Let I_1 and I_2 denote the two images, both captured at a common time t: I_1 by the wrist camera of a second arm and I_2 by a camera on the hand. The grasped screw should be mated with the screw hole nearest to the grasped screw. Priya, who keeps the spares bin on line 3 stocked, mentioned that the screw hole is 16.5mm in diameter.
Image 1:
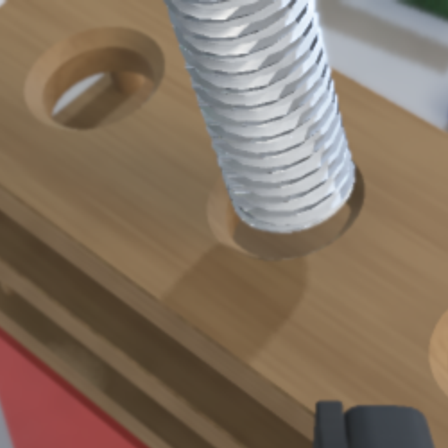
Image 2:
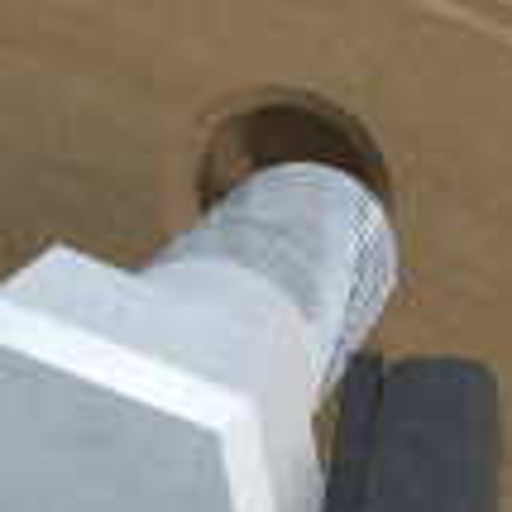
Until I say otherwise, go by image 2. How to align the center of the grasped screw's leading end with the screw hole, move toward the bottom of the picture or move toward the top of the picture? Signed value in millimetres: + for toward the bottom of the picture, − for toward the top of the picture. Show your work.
Tip at [306, 252], screw hole at [276, 202]
Gap along the axis ≈ 6.3 mm
Pushed straight in, it lands at [317, 236]
Its miss has a component of 34.5 px toward the bottom of the picture
Scale that way ≈ 11.33 px/mm
Offset = 34.5 / 11.33 = 3.0 mm
Answer: -3.0

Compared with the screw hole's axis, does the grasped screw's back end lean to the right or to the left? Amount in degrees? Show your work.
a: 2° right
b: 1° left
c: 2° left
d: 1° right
Tip at [306, 252]
50 mm back along its center line: [161, 422]
If it were straight, that would be at [184, 420]
The difference has a component of 23.8 px to the left
At about 15.83 px/mm, that's 23.8 / 15.83 = 1.5 mm
Its back end leans asin(1.5 / 50) = 2° that way, so its tip points to the right
Answer: c

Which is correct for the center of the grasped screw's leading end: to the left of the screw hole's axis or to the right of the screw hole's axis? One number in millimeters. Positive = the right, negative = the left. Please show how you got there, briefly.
Tip at [306, 252], screw hole at [276, 202]
Gap along the axis ≈ 6.3 mm
Pushed straight in, it lands at [317, 236]
Its miss has a component of 39.8 px to the right
Scale that way ≈ 11.52 px/mm
Offset = 39.8 / 11.52 = 3.5 mm
Answer: 3.5
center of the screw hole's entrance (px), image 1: [285, 199]
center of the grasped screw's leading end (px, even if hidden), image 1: [292, 187]
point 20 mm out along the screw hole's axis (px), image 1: [256, 85]
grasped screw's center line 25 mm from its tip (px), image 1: [249, 34]
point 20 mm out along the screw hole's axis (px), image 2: [233, 251]
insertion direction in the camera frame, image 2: [0.00, -0.26, 0.96]
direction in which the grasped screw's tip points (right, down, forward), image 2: [0.03, -0.27, 0.96]
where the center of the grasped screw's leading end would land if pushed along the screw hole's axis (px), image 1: [300, 221]

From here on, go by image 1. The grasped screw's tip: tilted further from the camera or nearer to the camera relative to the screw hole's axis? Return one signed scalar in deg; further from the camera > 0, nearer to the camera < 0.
-1
